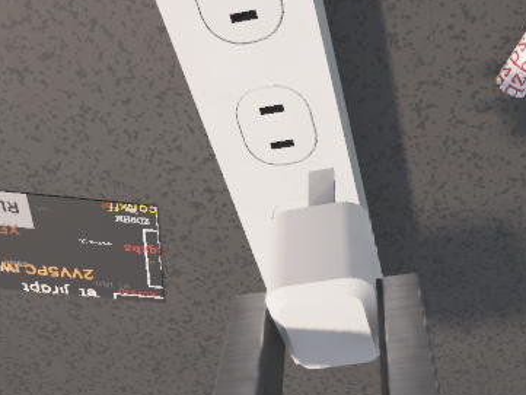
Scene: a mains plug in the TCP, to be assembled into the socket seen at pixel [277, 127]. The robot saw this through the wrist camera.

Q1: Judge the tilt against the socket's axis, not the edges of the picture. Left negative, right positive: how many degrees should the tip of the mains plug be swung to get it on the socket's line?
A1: 3°
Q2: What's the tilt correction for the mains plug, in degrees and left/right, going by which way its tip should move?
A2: 3° right
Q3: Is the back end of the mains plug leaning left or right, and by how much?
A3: Right, 3°
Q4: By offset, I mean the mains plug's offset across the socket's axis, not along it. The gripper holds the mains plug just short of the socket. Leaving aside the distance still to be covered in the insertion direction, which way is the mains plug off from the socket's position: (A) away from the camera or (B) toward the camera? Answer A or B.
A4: B
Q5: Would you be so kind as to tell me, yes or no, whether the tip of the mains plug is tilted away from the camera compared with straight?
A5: No
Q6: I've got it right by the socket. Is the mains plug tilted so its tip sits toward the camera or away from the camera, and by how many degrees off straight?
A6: Tip toward the camera, 6°
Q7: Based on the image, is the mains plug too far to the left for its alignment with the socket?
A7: No
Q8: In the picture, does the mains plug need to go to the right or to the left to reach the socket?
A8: It needs to go to the left.
